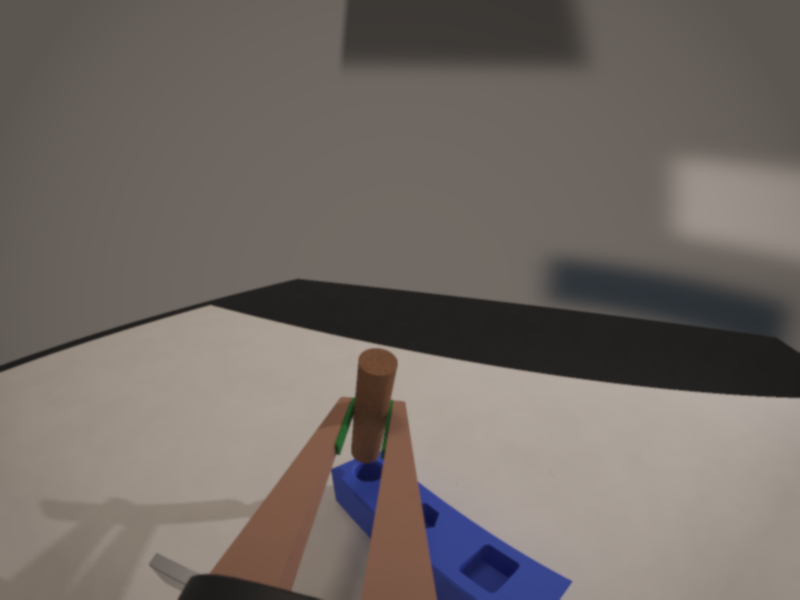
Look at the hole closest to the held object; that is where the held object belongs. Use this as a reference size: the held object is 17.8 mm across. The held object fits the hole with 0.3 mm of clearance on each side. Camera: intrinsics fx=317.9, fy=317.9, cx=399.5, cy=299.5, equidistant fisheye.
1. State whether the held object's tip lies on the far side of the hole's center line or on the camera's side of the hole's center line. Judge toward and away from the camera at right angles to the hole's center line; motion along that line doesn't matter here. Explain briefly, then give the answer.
Tip at [365, 451], hole at [368, 470]
Gap along the axis ≈ 12.8 mm
Pushed straight in, it lands at [366, 465]
Its miss has a component of 4.9 px away from the camera
Scale that way ≈ 1.06 px/mm
Offset = 4.9 / 1.06 = 4.6 mm
=> far side
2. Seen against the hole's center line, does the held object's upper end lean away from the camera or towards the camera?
towards
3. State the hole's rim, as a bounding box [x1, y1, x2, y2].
[354, 460, 383, 480]
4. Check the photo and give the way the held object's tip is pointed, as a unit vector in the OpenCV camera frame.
[-0.15, 0.84, 0.52]
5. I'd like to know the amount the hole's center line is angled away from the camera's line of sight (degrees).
45°
